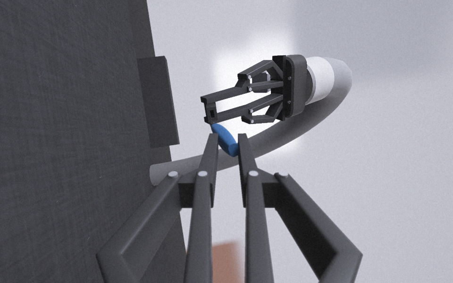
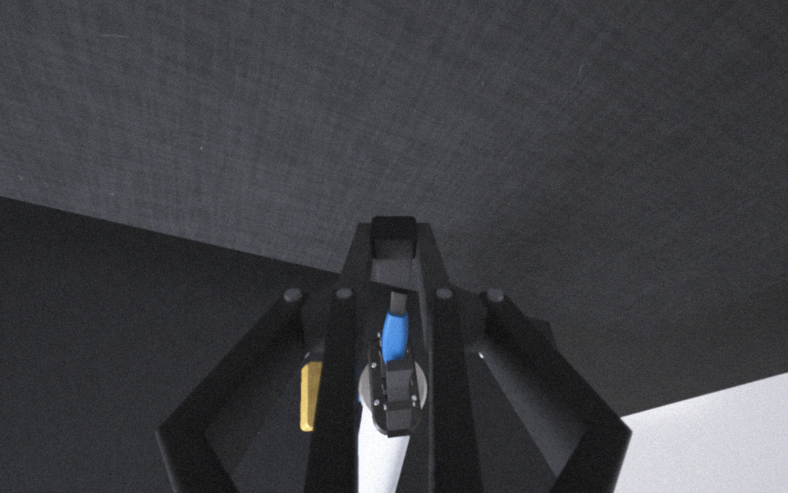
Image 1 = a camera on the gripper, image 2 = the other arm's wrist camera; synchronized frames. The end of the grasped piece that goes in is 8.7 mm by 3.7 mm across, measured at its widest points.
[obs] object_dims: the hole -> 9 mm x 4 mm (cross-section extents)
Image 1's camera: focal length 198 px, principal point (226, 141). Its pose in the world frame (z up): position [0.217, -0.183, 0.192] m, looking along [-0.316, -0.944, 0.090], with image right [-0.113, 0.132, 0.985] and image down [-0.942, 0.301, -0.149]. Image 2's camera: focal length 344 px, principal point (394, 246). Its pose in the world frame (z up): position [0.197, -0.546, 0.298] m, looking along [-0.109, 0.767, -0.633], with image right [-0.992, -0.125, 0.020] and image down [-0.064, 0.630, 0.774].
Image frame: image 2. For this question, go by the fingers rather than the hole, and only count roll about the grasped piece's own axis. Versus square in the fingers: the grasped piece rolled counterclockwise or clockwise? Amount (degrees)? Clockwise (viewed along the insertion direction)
Counterclockwise, 19°
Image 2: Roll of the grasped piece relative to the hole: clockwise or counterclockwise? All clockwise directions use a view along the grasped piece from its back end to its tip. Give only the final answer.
Counterclockwise
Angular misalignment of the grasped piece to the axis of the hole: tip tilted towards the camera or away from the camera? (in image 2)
Away
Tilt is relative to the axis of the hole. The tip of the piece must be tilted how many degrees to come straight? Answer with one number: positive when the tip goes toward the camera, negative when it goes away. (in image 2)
+9°
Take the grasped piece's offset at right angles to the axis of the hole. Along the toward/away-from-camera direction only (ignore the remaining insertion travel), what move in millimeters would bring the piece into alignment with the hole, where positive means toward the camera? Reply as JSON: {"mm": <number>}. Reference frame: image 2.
{"mm": 3.7}
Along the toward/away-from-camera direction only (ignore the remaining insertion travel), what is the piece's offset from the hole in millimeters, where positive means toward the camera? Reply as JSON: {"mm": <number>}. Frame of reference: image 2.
{"mm": -3.7}
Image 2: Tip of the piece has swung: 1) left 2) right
2
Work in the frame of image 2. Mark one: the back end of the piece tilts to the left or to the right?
left
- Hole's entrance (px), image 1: (212, 114)
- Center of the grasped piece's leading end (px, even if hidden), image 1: (211, 123)
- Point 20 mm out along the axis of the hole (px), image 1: (213, 119)
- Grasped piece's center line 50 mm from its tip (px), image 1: (224, 139)
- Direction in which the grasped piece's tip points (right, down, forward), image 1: [-0.29, -0.33, 0.90]
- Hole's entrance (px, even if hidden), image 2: (394, 272)
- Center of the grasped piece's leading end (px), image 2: (399, 291)
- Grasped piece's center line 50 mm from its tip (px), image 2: (394, 342)
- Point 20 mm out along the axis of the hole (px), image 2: (394, 294)
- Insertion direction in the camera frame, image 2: [0.00, -0.64, -0.77]
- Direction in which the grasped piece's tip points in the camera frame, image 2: [0.06, -0.75, -0.66]
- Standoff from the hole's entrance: 22.7 mm
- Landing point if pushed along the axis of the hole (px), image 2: (400, 266)
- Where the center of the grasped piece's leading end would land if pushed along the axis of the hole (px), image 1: (209, 117)
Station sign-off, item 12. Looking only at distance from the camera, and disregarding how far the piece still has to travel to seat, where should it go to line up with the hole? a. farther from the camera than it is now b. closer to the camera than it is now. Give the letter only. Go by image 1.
b
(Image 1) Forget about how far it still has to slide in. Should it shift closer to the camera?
Yes
